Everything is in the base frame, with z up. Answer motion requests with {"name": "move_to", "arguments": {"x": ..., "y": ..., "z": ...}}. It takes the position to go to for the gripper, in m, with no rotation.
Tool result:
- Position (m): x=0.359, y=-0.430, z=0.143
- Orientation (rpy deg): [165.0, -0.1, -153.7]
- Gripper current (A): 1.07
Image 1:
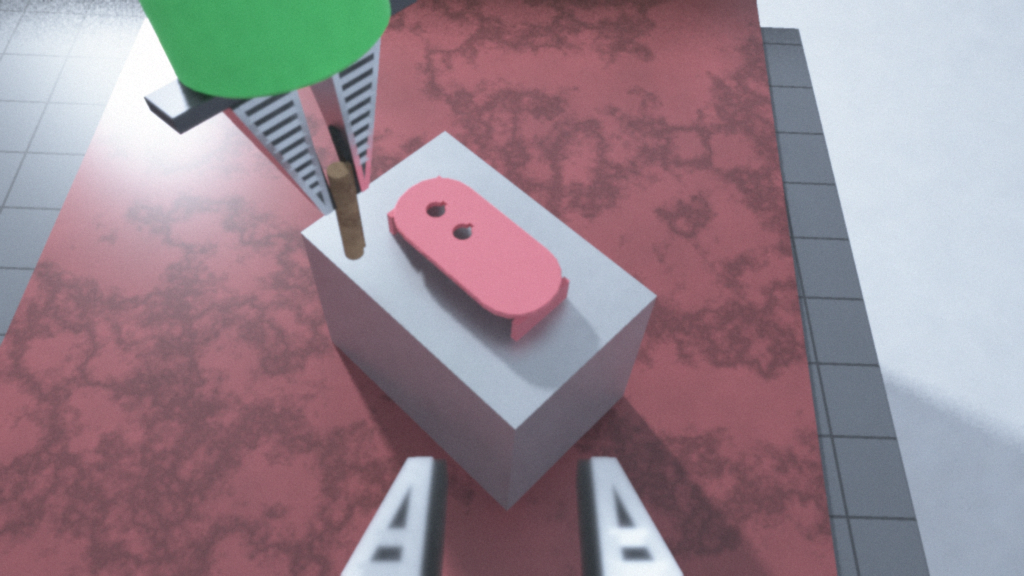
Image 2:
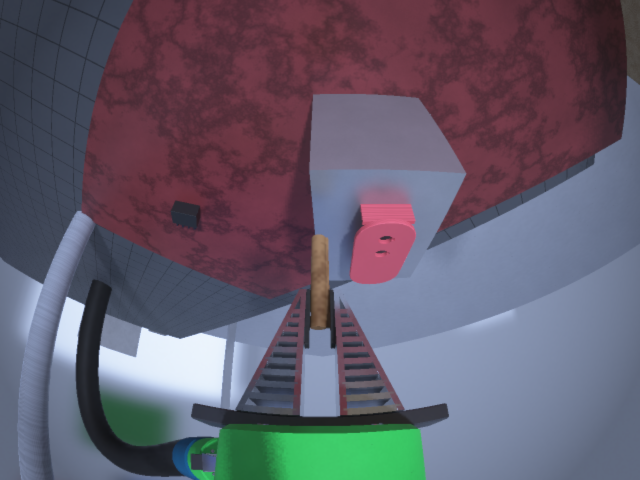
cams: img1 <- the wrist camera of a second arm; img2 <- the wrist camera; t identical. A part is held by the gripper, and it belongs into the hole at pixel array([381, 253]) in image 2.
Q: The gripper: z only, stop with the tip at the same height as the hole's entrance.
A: {"name": "move_to", "arguments": {"x": 0.359, "y": -0.430, "z": 0.141}}

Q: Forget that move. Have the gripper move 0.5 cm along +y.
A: {"name": "move_to", "arguments": {"x": 0.359, "y": -0.425, "z": 0.143}}
